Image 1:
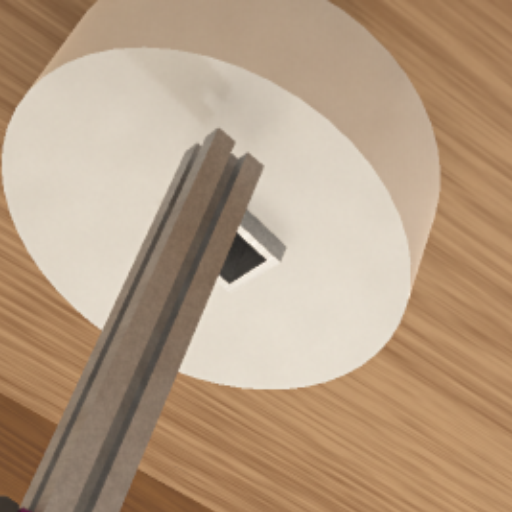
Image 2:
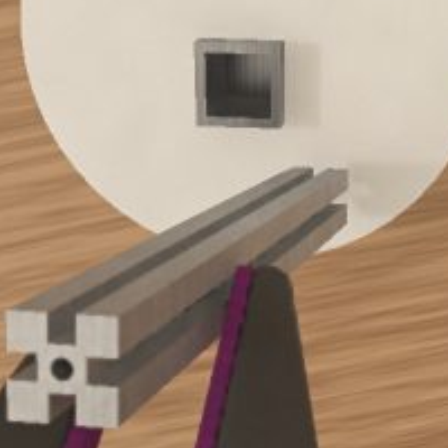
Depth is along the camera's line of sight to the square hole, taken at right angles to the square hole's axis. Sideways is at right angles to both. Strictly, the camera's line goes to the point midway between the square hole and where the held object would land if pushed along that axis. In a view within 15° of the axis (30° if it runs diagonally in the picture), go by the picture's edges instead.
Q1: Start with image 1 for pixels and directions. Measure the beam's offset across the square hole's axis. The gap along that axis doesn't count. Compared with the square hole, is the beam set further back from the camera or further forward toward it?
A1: Further forward
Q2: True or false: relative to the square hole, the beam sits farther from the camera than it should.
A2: False
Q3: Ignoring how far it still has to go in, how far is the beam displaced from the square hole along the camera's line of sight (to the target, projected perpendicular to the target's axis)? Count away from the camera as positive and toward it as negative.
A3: -23 mm
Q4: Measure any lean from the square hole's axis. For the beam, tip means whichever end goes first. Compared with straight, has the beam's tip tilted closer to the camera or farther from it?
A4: Closer to the camera.
